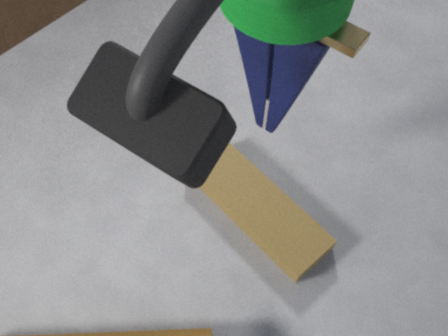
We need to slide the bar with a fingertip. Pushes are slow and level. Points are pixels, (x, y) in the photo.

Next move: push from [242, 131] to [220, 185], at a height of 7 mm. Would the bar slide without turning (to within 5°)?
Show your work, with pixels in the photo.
In the photo, it goes mostly down.
The center of mass is at [257, 206].
The push's line passes left of the center of mass.
Pushing down, left of the center of mass, turns it counterclockwise.
Answer: No.
